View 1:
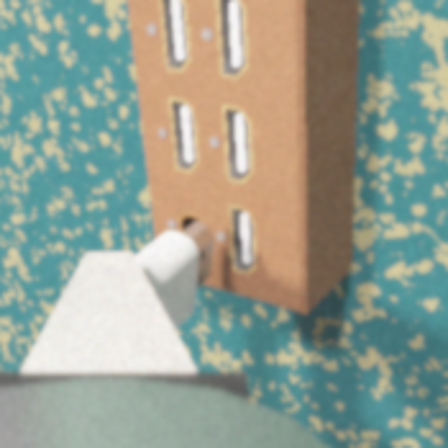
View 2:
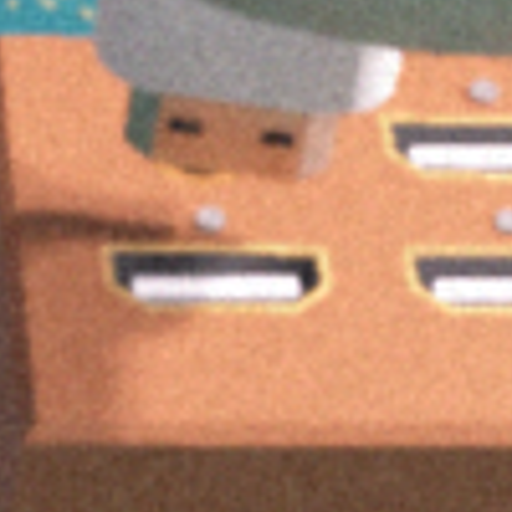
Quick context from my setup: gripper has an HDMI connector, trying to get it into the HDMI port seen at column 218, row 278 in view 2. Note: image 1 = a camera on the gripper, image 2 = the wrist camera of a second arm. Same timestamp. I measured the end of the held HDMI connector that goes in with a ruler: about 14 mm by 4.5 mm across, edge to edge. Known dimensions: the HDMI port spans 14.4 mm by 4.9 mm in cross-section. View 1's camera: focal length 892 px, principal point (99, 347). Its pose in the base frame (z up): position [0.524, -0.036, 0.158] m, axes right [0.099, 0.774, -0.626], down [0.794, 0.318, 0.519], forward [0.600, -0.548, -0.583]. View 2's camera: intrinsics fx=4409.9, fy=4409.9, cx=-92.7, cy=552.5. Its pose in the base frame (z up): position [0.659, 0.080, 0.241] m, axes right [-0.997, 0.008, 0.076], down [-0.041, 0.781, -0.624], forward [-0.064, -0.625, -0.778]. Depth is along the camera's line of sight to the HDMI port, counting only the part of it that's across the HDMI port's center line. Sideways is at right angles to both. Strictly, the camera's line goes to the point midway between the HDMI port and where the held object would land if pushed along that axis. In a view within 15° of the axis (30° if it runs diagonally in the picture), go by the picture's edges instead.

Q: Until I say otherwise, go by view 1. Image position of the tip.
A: (203, 253)

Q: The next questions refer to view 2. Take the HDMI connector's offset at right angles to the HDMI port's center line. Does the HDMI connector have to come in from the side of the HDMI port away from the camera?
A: Yes

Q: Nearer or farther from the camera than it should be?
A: farther

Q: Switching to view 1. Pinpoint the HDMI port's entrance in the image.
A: (243, 241)

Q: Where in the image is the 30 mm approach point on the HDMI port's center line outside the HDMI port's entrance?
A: (157, 314)

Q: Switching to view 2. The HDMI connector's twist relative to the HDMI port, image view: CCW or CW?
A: CW

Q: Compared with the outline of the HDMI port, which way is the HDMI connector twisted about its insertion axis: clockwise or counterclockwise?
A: It's twisted clockwise.

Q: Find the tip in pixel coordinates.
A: (225, 151)

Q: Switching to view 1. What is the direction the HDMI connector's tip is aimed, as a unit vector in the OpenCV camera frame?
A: [0.61, -0.53, 0.59]

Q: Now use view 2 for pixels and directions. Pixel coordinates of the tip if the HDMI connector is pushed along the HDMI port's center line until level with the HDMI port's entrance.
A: (211, 227)

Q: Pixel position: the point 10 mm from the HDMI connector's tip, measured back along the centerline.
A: (244, 47)

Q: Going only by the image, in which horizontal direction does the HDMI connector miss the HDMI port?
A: Leftward

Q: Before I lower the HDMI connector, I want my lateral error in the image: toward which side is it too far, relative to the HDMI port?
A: The left.

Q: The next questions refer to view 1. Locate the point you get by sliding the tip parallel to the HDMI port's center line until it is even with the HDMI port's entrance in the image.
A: (224, 236)

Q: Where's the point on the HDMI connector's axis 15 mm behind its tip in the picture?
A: (162, 289)

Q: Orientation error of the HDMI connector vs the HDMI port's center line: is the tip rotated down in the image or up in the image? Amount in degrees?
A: up, 1.0 deg

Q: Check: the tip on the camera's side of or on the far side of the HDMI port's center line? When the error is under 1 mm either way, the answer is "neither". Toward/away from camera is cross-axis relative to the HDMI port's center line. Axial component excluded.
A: far side
